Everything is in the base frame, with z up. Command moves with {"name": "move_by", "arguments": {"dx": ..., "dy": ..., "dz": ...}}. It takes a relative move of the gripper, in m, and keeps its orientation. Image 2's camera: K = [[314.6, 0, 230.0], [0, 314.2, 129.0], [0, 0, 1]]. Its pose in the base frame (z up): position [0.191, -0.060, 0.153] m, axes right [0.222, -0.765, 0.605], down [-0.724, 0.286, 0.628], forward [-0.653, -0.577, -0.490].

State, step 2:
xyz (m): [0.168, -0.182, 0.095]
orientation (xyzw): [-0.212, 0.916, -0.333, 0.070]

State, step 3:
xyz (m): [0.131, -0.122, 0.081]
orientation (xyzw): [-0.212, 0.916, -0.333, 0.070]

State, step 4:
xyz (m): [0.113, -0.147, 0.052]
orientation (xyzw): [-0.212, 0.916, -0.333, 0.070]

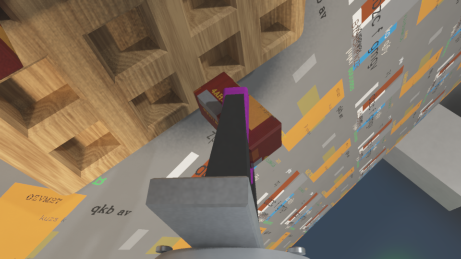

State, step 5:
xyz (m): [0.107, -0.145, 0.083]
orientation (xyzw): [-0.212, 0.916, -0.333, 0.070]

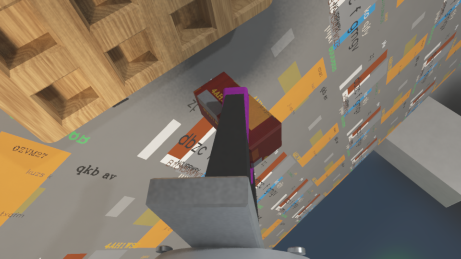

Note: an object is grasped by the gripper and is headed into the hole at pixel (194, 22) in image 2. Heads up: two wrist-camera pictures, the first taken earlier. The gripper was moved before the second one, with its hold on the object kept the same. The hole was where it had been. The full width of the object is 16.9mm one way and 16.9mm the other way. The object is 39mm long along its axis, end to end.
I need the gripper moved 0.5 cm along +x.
{"name": "move_by", "arguments": {"dx": 0.005, "dy": 0.000, "dz": 0.000}}
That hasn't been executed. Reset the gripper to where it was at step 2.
{"name": "move_by", "arguments": {"dx": 0.061, "dy": -0.037, "dz": 0.012}}
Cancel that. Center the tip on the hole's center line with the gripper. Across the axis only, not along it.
{"name": "move_by", "arguments": {"dx": 0.010, "dy": -0.019, "dz": 0.000}}
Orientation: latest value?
[-0.212, 0.916, -0.333, 0.070]
